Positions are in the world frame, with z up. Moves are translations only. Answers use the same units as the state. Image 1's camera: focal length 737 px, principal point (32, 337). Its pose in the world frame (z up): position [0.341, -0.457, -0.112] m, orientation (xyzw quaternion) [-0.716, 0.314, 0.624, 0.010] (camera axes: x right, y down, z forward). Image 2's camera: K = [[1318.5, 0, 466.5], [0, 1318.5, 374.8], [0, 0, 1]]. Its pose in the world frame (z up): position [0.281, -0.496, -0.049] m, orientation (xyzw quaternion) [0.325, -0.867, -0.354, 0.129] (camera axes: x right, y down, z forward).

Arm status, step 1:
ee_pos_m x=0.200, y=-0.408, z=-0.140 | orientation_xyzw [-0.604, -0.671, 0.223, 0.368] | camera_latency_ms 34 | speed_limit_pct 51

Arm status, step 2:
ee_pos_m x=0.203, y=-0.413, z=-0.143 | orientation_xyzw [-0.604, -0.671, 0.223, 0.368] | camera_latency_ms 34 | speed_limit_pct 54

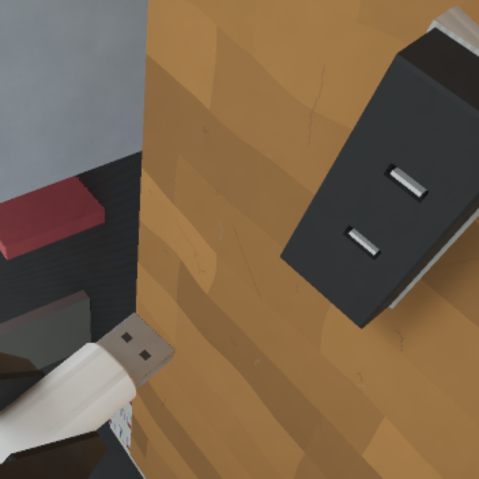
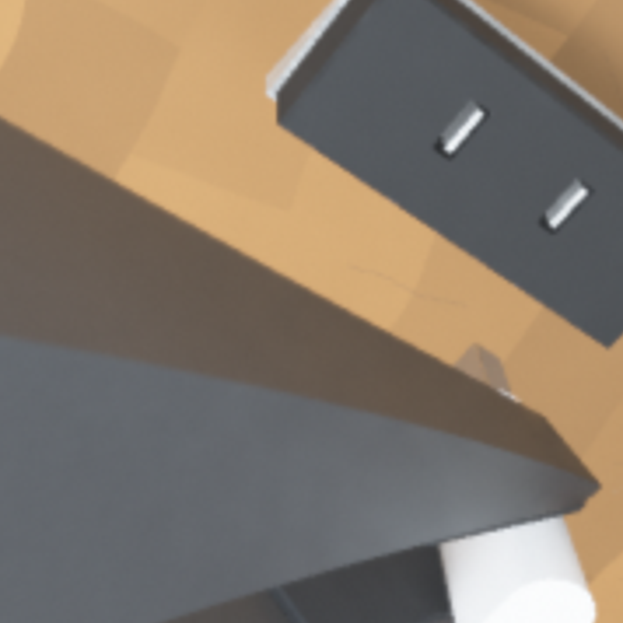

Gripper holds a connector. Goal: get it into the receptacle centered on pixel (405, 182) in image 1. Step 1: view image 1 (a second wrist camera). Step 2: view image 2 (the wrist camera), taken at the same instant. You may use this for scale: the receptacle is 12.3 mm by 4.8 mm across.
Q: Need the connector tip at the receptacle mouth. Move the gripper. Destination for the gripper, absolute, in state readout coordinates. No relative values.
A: x=0.190, y=-0.397, z=-0.231
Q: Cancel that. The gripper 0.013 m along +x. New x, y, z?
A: x=0.216, y=-0.413, z=-0.143
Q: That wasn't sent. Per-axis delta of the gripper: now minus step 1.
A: x=0.003, y=-0.005, z=-0.003
